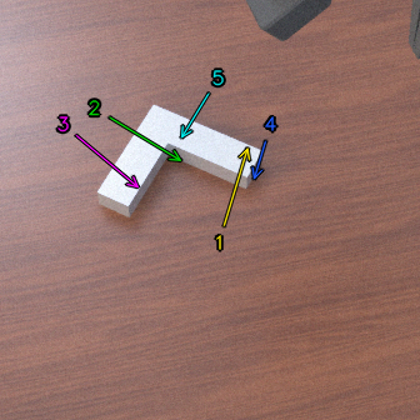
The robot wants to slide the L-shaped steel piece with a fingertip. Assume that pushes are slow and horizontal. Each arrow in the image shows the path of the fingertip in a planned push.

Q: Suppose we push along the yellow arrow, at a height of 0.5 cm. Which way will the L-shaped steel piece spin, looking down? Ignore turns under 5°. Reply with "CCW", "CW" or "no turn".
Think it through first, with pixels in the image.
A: The push goes from [224, 225] to [247, 149].
In the image, it goes mostly up.
The center of mass is at [173, 157].
The push's line passes right of the center of mass.
Pushing up, right of the center of mass, turns it counterclockwise.
Answer: CCW
